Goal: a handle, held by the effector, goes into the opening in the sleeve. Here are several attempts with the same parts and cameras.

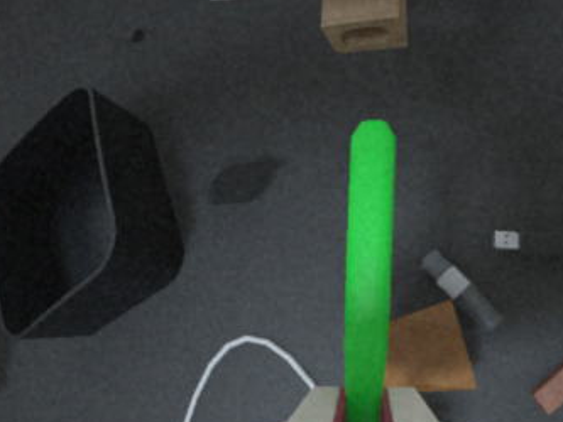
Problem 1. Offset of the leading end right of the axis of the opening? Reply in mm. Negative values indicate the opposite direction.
1.9
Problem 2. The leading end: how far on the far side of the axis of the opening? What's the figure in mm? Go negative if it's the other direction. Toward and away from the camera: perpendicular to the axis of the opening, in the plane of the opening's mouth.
8.3
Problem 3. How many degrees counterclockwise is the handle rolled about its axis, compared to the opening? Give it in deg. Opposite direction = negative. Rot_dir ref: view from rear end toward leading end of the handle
-1

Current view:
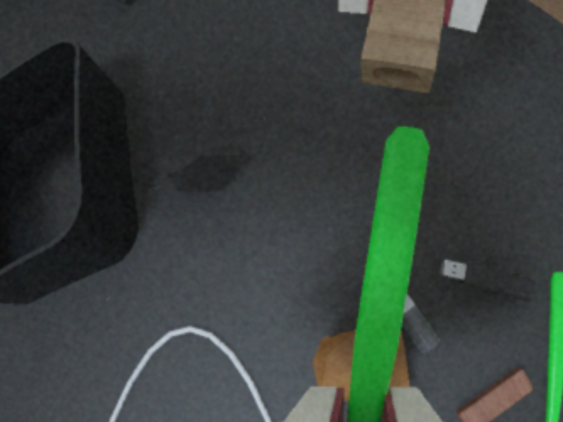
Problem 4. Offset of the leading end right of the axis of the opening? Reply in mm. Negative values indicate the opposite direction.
5.6
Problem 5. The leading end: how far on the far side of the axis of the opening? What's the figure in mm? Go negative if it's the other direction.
1.8
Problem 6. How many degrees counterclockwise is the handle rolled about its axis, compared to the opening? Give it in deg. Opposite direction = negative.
4

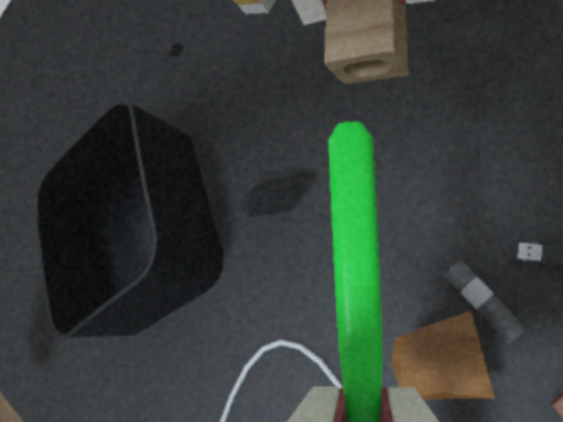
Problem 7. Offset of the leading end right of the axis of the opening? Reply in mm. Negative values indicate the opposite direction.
-4.3
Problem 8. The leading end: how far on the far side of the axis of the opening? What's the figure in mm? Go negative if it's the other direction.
0.8
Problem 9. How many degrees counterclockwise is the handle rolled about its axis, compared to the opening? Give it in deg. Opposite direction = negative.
-20

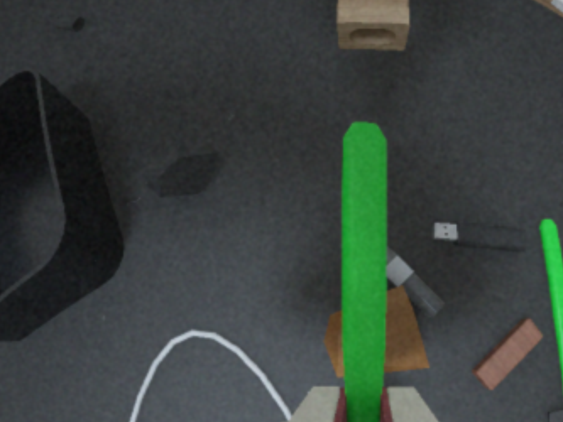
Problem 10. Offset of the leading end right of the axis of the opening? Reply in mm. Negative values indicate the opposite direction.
-2.1
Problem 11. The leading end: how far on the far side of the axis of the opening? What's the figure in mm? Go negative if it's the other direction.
0.8
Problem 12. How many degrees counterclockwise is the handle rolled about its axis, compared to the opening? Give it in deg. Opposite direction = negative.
-16

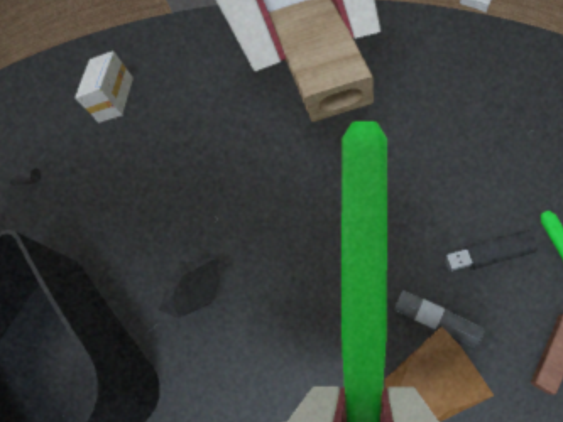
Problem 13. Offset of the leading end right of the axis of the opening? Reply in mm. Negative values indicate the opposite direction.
3.0
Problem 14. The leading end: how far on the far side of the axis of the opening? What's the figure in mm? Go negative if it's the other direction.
-3.7
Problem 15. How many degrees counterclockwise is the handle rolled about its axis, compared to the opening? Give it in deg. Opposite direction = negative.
0

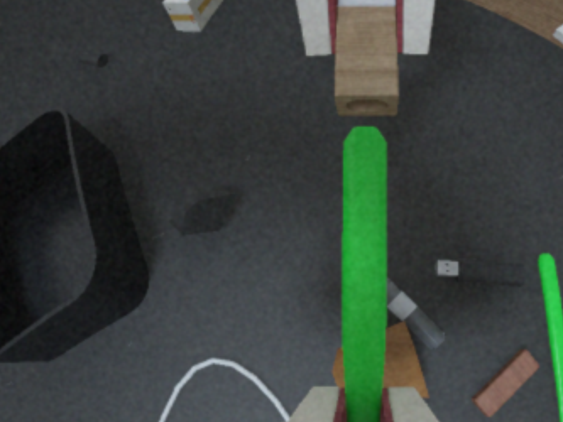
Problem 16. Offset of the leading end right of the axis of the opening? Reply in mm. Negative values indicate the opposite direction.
-0.5
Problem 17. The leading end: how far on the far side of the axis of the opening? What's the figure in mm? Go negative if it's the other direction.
-13.7
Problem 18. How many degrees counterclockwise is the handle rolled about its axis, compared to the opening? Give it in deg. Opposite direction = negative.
-2
